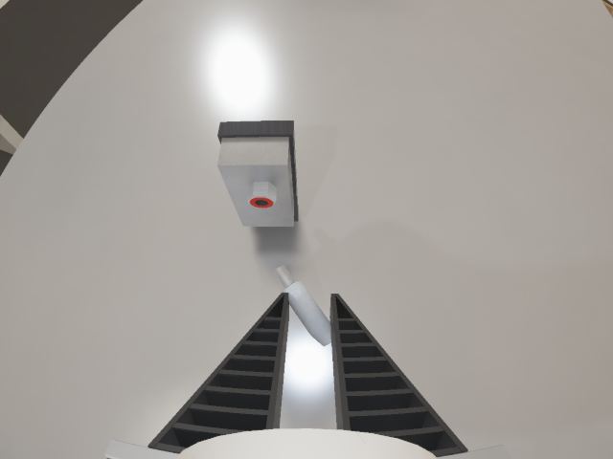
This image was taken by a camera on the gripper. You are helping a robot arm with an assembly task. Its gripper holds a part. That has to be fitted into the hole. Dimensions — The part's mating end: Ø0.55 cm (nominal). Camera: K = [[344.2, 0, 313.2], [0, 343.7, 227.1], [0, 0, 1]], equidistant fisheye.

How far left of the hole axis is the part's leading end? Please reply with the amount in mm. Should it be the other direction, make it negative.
-9.1

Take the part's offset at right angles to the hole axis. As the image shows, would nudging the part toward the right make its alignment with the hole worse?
Yes

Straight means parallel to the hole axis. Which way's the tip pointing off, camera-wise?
Away from the camera.

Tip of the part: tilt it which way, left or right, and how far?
34° to the right

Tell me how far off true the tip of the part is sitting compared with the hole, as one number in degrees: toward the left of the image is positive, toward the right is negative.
34°

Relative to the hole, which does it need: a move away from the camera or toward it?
toward

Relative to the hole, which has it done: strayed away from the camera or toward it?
away

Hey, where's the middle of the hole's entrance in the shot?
(261, 202)

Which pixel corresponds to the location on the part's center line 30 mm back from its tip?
(316, 323)

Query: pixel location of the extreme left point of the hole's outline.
(254, 202)

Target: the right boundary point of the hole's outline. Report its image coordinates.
(268, 203)

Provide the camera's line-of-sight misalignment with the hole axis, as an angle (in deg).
64°

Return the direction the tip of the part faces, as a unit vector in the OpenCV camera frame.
[-0.56, -0.75, 0.36]

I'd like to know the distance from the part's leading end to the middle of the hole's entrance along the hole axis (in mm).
27.5 mm

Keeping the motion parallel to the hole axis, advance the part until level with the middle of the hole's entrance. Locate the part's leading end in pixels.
(280, 211)

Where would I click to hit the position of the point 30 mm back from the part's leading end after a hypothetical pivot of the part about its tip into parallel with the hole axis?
(276, 335)
